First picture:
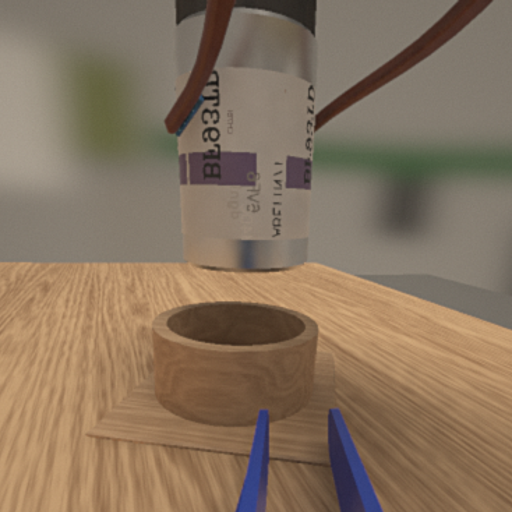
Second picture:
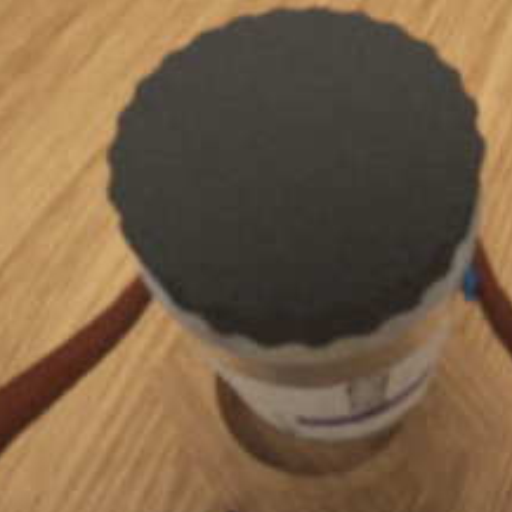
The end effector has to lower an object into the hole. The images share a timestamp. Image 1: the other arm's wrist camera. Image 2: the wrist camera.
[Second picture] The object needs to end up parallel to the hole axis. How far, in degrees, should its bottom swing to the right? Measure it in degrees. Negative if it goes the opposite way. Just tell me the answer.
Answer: -1

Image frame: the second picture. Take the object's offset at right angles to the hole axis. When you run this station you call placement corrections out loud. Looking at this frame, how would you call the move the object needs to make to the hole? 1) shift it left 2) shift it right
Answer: 1

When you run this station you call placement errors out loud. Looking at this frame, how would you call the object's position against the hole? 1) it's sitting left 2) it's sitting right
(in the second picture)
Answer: 2

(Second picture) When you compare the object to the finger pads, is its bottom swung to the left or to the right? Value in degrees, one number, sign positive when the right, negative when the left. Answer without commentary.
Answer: 2

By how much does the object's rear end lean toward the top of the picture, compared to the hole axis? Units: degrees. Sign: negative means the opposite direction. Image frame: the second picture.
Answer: 1

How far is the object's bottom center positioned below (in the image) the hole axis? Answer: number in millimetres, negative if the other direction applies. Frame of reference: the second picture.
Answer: -3

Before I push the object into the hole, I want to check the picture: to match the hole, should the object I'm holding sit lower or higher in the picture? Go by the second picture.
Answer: lower

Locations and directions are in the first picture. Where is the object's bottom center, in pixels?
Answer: [246, 262]

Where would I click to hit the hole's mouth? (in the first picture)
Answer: [237, 321]

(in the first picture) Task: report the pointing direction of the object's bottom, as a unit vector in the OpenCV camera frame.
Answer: [-0.03, 0.95, 0.31]

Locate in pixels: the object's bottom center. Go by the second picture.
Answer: [333, 348]

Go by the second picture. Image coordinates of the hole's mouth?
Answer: [312, 380]

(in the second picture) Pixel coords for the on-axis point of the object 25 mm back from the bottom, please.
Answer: [327, 318]

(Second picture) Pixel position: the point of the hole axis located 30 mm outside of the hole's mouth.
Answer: [305, 356]

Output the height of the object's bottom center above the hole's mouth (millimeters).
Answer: 25 mm

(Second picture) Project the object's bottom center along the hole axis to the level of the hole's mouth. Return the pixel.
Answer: [336, 370]

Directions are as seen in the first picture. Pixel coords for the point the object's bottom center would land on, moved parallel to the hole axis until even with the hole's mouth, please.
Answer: [244, 317]

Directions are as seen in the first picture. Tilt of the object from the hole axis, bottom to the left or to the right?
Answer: Right

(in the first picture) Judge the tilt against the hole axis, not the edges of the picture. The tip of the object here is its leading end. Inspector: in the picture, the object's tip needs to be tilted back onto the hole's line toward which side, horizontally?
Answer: Left
